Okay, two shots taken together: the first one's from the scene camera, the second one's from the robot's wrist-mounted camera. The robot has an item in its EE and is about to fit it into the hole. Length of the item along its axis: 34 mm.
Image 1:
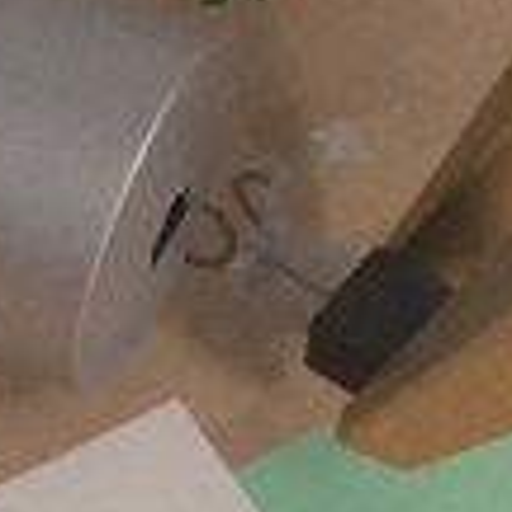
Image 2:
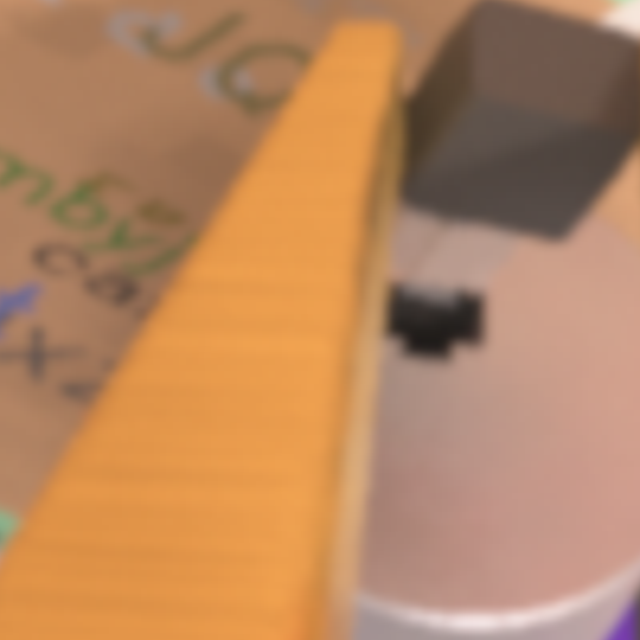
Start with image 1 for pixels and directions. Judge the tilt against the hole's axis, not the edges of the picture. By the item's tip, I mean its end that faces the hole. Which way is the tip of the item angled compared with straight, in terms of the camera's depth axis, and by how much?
Away from the camera, 6°
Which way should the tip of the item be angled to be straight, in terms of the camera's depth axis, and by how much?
Toward the camera, 6°
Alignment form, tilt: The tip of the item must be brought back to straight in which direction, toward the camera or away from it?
The tip must be brought back 6° toward the camera.
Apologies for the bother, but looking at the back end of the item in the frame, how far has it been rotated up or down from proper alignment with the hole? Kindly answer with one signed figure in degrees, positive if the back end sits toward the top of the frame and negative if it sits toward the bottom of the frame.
-10°
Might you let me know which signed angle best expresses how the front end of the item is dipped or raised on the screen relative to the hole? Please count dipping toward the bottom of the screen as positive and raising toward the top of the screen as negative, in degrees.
-10°
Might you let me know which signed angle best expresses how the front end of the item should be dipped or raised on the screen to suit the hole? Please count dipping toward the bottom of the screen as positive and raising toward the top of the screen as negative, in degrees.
+10°
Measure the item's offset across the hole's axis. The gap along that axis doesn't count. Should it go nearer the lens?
Yes
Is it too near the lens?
No
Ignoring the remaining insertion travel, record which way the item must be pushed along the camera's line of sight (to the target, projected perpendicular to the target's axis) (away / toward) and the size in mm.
Toward, 1.1 mm
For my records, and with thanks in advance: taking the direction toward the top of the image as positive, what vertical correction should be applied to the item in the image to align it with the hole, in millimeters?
-1.6 mm
